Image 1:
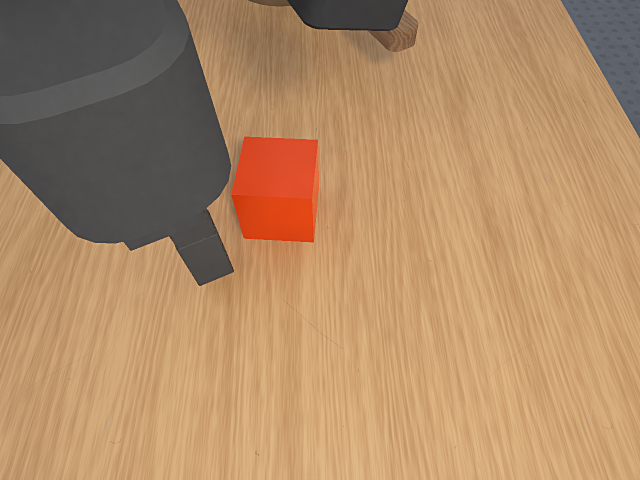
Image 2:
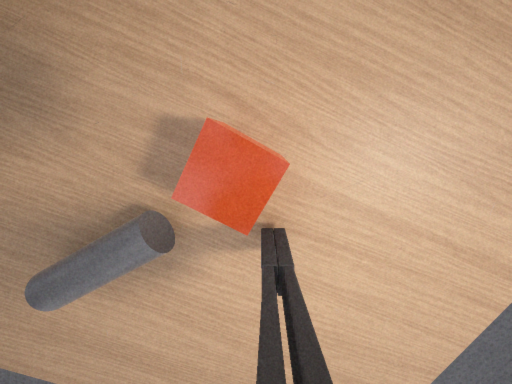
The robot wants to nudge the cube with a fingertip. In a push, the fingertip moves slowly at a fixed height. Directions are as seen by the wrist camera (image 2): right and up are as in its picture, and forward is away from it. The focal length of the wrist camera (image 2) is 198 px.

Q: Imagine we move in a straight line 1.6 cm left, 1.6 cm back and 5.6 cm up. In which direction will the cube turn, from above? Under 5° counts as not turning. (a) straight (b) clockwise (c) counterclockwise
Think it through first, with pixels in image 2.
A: The push goes from (272, 240) to (249, 157).
In image 2, it goes mostly up.
The center of mass is at (234, 173). Projected to the push's height, it's at (236, 168).
The push's line passes right of the center of mass.
Pushing up, right of the center of mass, turns it counterclockwise.
Answer: c
